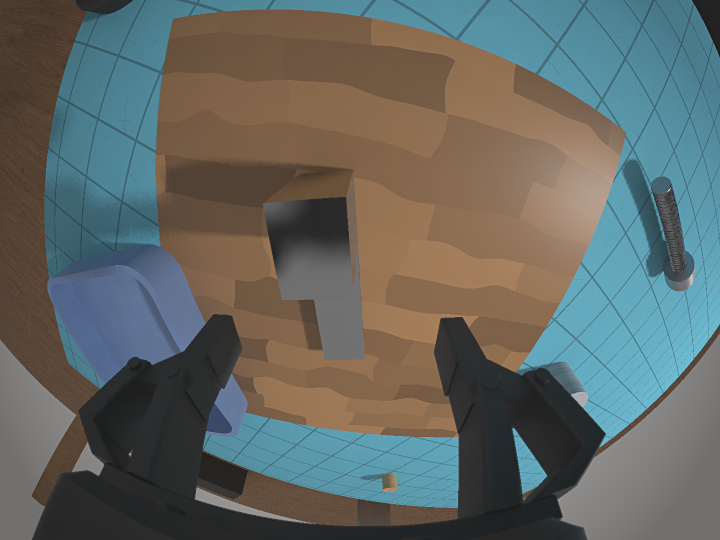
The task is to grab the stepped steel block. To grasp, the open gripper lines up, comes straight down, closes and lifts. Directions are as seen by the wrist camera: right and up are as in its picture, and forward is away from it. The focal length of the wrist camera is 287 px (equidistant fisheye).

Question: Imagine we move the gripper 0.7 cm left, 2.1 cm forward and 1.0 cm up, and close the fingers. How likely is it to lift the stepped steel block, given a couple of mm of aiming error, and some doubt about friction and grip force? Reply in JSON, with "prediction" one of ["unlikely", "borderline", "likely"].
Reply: {"prediction": "unlikely"}

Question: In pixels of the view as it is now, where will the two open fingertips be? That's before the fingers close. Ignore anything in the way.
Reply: (241, 297) and (405, 299)

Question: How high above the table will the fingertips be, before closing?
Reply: 6.7 cm

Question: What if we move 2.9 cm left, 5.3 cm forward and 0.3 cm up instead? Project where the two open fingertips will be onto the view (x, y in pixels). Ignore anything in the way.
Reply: (228, 303) and (351, 306)

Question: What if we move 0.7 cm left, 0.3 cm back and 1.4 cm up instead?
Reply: (213, 292) and (418, 294)

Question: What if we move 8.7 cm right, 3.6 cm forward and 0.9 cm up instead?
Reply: (457, 297) and (567, 293)
